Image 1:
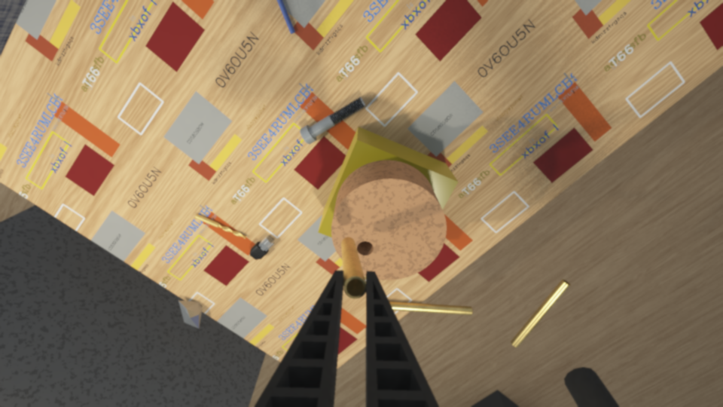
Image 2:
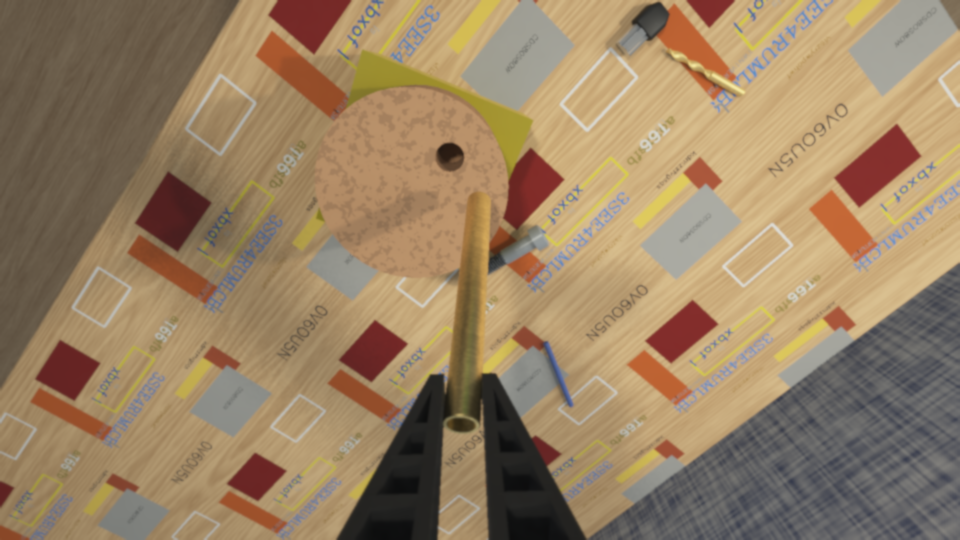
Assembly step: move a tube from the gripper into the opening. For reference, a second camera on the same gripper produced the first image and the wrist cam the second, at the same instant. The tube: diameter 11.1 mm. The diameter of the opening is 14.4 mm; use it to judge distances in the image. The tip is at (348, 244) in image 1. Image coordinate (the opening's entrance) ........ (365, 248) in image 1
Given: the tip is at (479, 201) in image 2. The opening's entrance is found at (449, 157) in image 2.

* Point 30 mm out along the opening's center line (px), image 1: (365, 268)
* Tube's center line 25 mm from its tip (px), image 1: (349, 250)
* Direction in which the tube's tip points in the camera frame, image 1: [-0.06, -0.06, 1.00]
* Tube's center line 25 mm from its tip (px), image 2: (476, 235)
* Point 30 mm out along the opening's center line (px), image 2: (447, 168)
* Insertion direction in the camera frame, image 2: [-0.02, -0.38, 0.93]
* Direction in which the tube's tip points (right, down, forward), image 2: [0.05, -0.67, 0.74]
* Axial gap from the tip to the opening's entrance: 21.8 mm
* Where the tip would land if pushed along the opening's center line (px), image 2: (478, 190)
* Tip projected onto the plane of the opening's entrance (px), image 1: (349, 230)

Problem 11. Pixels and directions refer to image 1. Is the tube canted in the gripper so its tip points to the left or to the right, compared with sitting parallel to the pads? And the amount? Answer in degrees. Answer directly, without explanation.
4° left

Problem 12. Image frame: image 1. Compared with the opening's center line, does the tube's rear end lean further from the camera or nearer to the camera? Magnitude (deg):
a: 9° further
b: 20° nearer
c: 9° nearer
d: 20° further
b

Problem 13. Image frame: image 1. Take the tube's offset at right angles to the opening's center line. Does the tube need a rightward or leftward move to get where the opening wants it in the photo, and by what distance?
Rightward, 14.2 mm

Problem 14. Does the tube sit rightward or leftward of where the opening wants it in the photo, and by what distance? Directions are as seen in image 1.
Leftward, 14.2 mm

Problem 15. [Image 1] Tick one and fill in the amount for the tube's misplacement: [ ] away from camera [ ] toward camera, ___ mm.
Toward camera, 16.8 mm

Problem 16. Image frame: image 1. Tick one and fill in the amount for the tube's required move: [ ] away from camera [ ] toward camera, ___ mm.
Away from camera, 16.8 mm

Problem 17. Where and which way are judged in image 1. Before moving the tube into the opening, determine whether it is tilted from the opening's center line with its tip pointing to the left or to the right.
Left

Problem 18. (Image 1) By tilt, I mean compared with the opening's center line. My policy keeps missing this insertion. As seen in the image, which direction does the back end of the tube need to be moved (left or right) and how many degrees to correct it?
Left, 4 degrees

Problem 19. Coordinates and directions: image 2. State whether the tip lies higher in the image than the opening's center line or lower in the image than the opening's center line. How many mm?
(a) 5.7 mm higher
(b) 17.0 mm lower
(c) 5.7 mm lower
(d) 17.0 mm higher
b

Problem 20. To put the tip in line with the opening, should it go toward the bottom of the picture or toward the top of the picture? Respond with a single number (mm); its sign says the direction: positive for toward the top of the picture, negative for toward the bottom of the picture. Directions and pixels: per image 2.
17.0
